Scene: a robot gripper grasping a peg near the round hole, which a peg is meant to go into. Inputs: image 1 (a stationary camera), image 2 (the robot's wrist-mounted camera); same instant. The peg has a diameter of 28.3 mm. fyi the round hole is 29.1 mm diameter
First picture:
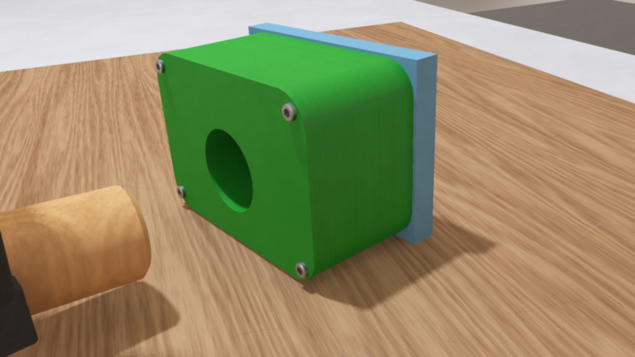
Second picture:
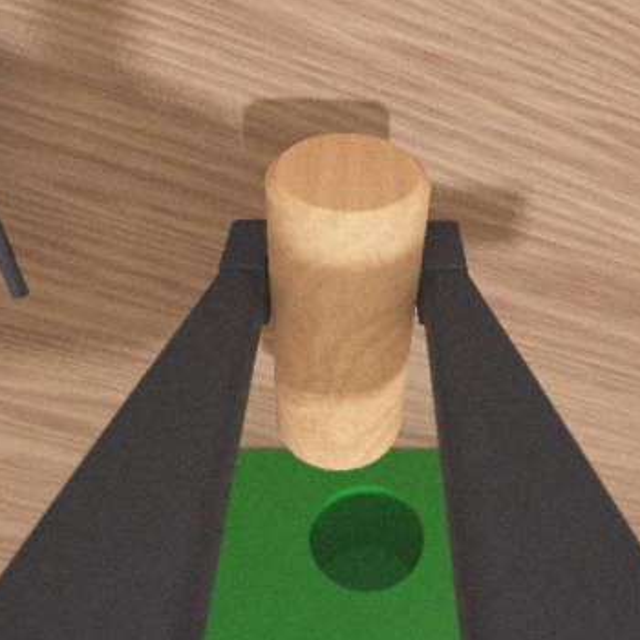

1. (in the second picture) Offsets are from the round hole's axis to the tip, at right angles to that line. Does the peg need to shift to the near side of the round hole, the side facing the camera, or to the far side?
near
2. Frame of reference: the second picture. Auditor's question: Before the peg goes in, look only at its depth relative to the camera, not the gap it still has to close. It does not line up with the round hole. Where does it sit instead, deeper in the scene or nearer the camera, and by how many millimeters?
Deeper in the scene, 5 mm
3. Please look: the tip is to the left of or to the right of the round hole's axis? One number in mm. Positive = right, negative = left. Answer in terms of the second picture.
-6
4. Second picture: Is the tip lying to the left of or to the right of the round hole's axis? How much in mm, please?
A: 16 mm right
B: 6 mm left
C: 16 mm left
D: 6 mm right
B
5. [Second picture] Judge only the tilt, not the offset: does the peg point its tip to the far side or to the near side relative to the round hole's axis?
Far side
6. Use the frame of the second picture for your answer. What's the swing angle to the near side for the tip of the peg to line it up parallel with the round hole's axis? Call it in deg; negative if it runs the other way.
4
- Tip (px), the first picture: [134, 230]
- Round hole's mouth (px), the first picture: [228, 171]
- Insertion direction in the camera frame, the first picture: [0.77, -0.31, 0.56]
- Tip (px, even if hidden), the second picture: [338, 419]
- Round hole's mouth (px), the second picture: [366, 534]
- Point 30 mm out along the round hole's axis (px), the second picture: [367, 457]
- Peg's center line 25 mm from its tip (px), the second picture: [341, 345]
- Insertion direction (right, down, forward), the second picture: [0.00, 0.84, 0.54]
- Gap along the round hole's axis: 37 mm
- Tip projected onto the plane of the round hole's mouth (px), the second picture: [341, 517]
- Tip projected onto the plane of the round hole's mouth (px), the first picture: [240, 190]
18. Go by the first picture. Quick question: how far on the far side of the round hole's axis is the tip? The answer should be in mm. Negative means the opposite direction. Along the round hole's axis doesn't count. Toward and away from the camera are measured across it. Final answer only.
-4
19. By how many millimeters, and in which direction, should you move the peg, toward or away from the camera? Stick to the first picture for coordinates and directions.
4 mm away from the camera
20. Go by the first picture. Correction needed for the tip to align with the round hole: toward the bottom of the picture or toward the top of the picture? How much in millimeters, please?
Up, 7 mm
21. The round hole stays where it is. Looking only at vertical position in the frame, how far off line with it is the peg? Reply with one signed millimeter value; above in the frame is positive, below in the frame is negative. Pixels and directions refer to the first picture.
-7 mm
